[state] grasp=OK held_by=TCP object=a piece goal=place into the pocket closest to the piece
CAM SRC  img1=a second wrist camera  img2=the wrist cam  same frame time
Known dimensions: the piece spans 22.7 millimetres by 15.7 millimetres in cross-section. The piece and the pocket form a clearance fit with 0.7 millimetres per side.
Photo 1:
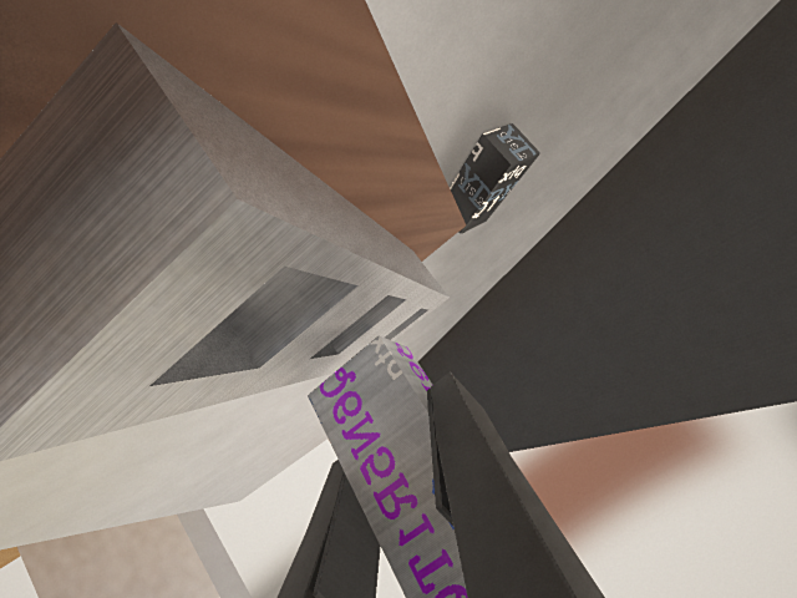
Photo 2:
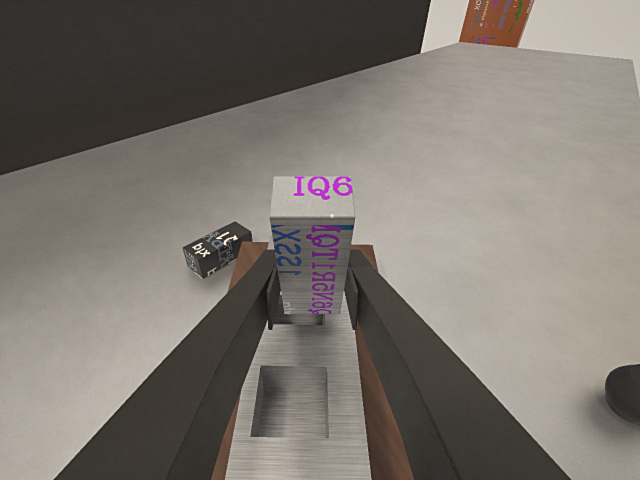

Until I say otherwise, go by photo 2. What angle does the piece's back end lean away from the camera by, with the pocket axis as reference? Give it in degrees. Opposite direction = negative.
-16
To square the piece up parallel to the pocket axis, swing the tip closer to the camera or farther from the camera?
closer
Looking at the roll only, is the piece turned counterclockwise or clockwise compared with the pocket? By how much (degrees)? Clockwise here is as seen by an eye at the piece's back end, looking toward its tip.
counterclockwise, 1°
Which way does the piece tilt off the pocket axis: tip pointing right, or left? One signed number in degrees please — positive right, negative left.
1
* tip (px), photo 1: (359, 369)
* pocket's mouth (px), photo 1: (360, 327)
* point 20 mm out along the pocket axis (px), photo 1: (408, 395)
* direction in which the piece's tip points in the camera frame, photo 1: [-0.50, -0.73, 0.47]
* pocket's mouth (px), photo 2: (297, 309)
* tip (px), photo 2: (312, 297)
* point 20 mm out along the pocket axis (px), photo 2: (297, 275)
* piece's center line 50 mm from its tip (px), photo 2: (312, 220)
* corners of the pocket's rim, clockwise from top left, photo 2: (271, 294), (324, 295), (325, 325), (267, 324)
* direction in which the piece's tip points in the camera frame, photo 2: [0.00, 0.59, 0.81]
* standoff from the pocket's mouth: 8 mm
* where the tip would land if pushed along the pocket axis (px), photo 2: (311, 309)
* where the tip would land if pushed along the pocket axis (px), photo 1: (341, 343)
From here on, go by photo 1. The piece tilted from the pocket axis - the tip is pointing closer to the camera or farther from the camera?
farther
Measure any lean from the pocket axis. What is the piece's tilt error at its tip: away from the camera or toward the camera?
The tip is off by 15° away from the camera.
